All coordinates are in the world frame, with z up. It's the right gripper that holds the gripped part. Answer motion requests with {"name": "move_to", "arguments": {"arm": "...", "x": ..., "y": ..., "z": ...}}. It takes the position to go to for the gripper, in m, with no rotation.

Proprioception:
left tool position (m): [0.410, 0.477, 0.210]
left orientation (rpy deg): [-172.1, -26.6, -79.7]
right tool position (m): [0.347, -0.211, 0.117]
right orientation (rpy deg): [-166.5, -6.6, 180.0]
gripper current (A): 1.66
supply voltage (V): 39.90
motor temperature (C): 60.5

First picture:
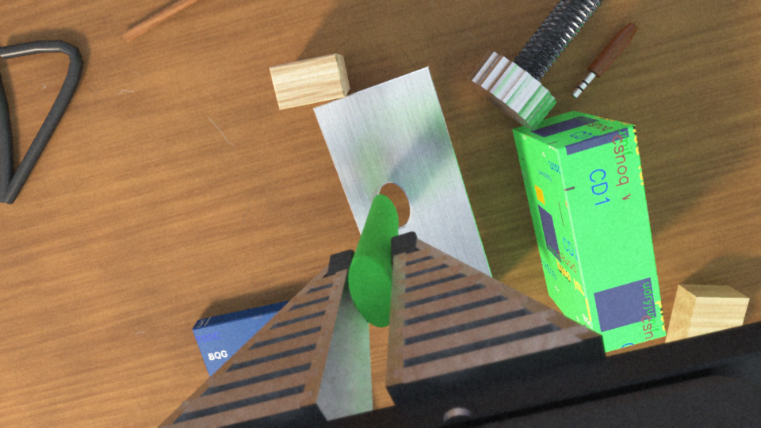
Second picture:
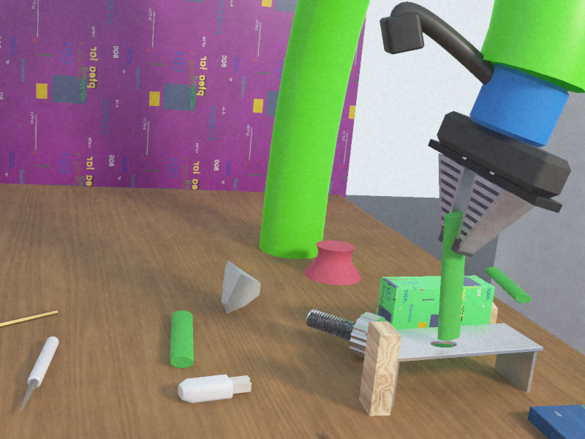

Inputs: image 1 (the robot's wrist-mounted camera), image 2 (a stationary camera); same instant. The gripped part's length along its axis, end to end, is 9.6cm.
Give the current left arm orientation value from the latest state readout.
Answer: [-172.1, -26.6, -79.7]
